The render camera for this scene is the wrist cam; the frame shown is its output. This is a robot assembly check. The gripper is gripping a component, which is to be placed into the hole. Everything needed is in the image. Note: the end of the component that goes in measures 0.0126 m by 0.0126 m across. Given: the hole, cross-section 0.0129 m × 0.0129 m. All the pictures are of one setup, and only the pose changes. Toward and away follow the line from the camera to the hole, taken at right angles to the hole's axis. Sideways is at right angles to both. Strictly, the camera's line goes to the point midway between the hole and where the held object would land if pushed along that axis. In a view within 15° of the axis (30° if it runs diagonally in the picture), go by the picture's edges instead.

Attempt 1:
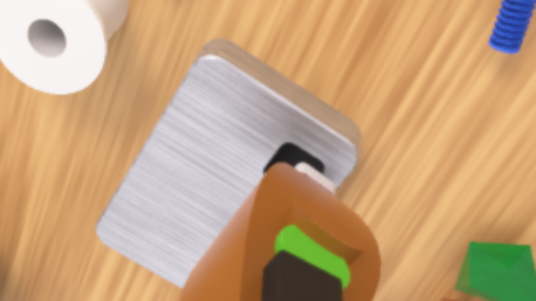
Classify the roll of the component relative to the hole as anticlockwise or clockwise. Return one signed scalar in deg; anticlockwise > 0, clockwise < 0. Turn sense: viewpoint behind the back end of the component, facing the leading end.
-2
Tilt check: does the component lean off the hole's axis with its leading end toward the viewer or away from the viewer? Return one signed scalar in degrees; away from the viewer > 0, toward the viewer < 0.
8

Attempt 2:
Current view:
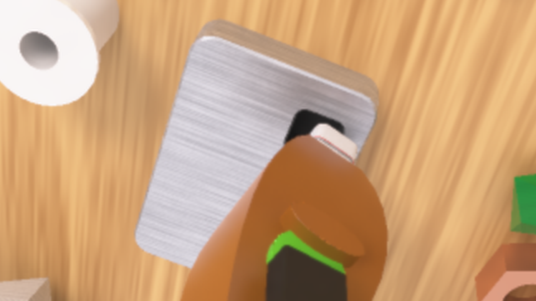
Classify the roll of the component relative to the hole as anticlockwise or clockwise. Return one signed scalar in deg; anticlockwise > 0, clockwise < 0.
-13
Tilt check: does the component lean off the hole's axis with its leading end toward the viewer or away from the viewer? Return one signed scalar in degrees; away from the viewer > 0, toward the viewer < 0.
-5

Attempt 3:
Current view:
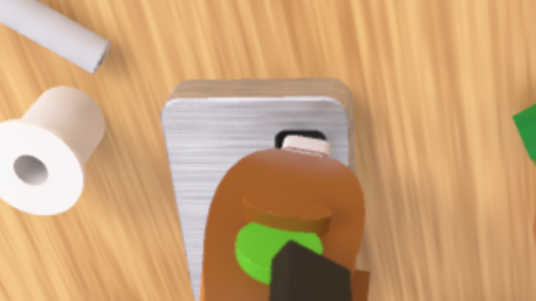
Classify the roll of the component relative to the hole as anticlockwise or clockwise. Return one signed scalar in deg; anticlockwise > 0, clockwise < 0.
-11
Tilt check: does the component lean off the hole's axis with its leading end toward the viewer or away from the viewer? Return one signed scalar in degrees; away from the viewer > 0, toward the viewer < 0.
0

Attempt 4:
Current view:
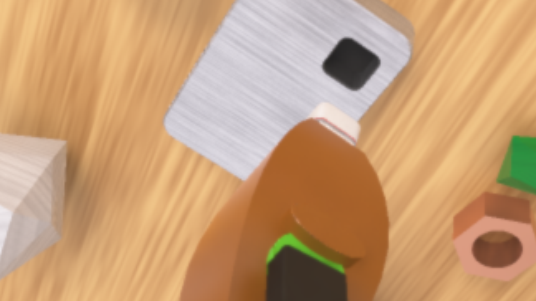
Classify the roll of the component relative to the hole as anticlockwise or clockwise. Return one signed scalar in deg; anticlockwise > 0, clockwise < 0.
-1
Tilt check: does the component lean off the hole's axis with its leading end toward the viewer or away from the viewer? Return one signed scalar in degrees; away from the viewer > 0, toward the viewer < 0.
-7

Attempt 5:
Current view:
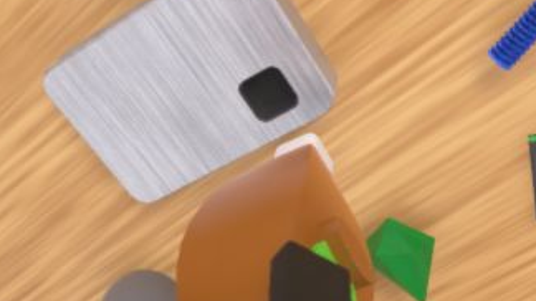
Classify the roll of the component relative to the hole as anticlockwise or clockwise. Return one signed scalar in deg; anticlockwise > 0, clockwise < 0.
-3
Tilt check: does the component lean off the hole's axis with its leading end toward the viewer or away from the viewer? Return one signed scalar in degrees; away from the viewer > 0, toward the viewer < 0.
0

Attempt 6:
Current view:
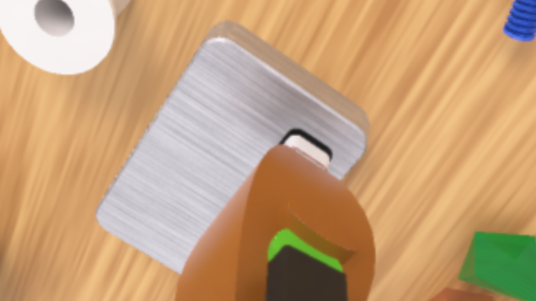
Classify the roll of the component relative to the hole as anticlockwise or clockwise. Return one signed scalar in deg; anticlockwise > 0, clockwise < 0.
0
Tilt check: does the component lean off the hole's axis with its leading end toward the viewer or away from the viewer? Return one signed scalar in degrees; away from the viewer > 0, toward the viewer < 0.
0

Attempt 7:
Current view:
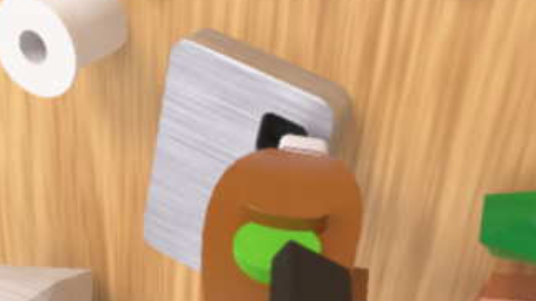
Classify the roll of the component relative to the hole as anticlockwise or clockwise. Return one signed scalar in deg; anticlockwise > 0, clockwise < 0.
8
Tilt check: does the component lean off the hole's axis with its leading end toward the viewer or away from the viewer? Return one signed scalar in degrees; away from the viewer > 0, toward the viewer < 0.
9

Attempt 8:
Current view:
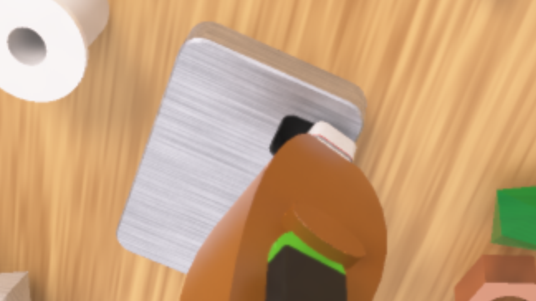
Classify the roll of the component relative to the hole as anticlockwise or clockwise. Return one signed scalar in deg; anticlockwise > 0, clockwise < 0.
-11
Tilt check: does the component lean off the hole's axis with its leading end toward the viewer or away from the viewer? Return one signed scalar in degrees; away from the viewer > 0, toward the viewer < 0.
-5
